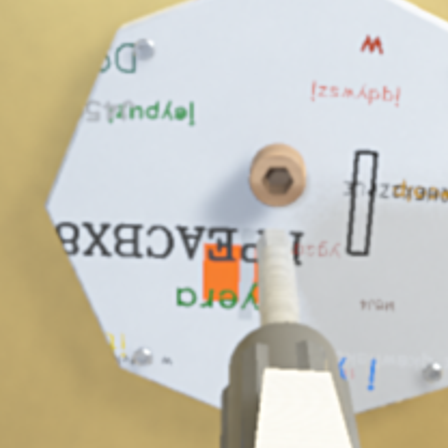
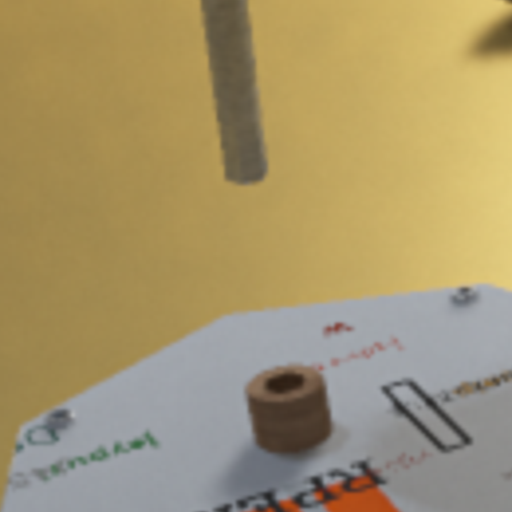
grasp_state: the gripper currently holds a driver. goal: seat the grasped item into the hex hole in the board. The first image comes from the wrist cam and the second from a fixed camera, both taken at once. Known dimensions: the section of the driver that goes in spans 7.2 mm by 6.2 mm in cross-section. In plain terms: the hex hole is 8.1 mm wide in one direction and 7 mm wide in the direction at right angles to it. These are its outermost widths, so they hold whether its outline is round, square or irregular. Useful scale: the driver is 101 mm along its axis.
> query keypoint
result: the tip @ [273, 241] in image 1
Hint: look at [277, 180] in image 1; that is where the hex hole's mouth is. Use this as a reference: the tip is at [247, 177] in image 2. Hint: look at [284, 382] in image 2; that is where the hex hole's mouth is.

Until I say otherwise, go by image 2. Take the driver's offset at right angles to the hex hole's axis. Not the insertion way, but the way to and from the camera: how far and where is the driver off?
1.9 mm too close to the camera

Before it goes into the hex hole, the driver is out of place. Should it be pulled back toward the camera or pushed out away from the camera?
Pushed out

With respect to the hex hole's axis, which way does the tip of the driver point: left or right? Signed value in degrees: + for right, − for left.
-3

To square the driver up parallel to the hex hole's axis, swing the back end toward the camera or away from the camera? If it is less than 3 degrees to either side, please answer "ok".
ok

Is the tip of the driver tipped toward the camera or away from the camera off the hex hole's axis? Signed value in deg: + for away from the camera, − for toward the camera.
1
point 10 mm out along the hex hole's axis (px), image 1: [277, 193]
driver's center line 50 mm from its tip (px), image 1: [282, 358]
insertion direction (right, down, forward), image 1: [0.02, -0.53, 0.85]
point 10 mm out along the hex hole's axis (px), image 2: [274, 328]
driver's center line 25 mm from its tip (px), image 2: [226, 21]
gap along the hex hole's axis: 37.1 mm
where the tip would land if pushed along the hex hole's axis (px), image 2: [285, 387]
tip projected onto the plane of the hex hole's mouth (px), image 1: [275, 188]

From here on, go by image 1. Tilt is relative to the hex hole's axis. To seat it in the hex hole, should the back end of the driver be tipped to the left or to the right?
left

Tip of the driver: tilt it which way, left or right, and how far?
2° to the right

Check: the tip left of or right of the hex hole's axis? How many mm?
left, 0.5 mm
